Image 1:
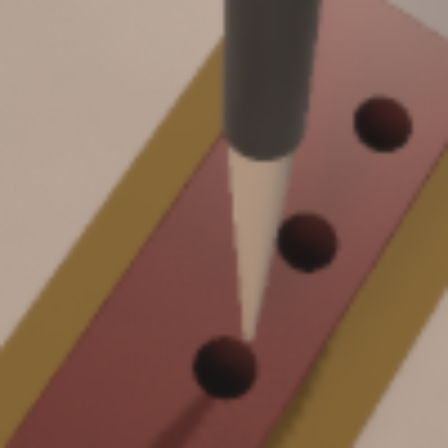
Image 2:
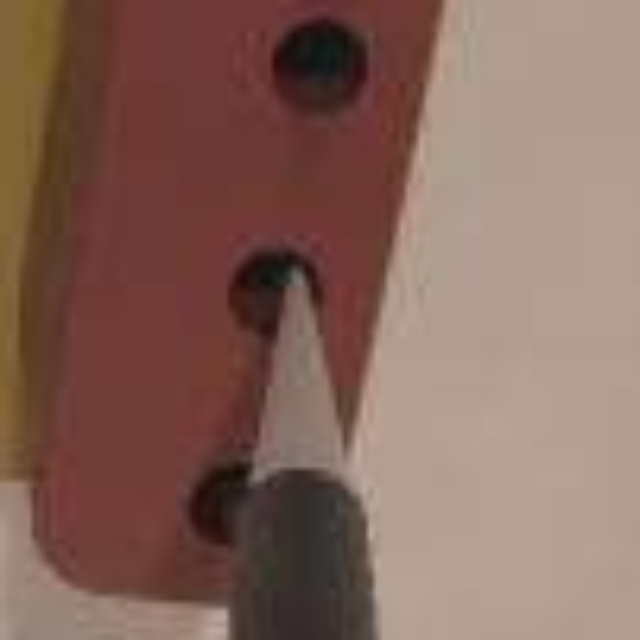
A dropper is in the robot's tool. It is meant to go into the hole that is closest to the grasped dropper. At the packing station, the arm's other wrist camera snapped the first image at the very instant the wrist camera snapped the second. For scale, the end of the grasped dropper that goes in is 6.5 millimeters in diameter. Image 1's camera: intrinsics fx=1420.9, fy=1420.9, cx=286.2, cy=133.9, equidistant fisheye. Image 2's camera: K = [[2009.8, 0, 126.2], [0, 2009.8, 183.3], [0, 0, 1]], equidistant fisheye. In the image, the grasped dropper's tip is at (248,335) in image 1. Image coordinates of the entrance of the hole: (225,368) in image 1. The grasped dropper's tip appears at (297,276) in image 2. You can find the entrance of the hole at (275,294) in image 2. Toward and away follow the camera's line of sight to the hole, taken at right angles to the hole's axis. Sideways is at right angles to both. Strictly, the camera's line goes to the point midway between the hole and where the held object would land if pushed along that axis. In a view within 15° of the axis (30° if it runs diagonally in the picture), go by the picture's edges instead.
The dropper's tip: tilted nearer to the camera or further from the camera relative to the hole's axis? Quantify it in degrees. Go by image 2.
further, 8 degrees
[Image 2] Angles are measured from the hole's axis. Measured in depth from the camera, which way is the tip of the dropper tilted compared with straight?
Away from the camera
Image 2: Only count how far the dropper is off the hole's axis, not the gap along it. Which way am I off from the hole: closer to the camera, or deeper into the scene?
Closer to the camera.
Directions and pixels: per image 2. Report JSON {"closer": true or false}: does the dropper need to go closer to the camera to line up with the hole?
{"closer": false}
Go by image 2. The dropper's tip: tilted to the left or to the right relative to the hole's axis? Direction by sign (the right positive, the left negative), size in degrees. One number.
6
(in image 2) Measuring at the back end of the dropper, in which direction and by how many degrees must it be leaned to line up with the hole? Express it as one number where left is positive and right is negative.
-6°
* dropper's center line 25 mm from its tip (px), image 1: (254,256)
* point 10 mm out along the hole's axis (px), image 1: (235,352)
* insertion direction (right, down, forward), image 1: [-0.16, 0.35, 0.92]
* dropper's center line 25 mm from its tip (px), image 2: (298,368)
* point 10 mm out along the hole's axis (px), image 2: (293,336)
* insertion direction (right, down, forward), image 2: [-0.07, -0.29, 0.96]
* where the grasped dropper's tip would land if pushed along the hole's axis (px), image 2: (286,254)
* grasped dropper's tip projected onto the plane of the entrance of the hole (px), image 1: (242,345)
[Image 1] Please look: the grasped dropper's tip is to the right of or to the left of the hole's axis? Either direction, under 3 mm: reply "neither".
neither
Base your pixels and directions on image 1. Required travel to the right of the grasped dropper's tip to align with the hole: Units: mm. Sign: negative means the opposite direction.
-2
